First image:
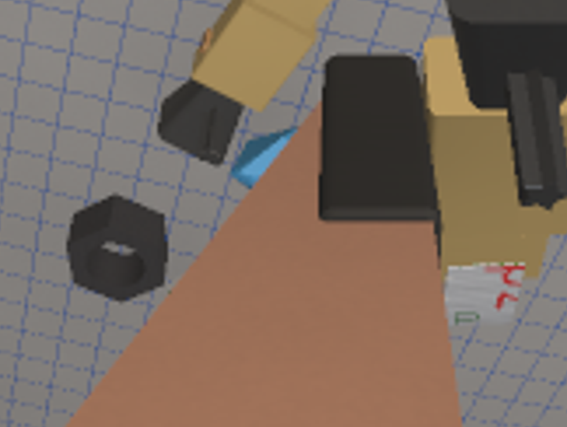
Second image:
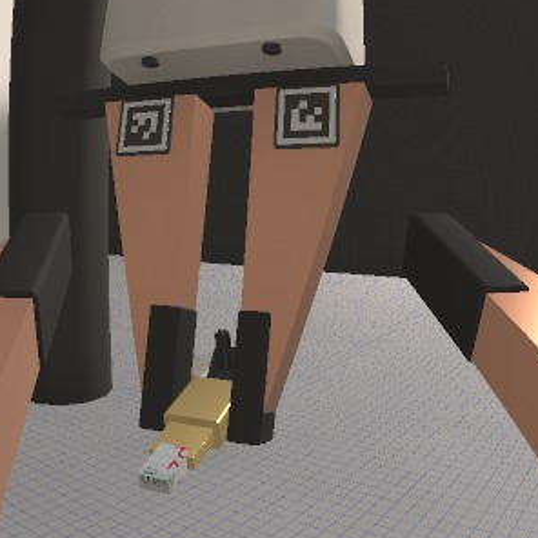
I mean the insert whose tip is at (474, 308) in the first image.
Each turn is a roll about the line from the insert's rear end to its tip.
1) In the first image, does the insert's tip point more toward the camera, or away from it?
away
